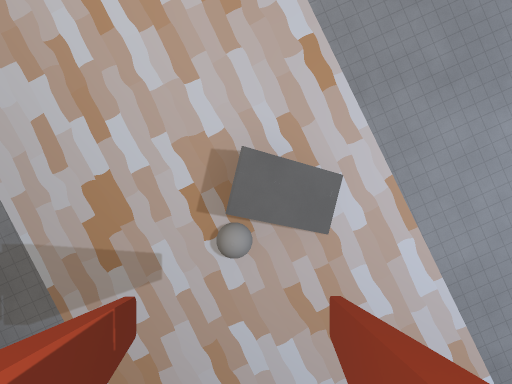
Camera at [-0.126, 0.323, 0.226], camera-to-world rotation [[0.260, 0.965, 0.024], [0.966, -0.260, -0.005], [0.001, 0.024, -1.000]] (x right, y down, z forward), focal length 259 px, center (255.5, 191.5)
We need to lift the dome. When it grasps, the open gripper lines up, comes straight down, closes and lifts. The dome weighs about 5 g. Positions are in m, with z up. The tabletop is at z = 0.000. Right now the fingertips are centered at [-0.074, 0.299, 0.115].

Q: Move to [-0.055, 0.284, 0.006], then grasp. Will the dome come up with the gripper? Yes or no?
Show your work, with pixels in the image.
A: Open fingertips: [184, 277] and [282, 276]
Their height above the table: 0.006 m
Way in: clear.
Between the pads: nothing. They close 0.007 m to the side of it.
Answer: No
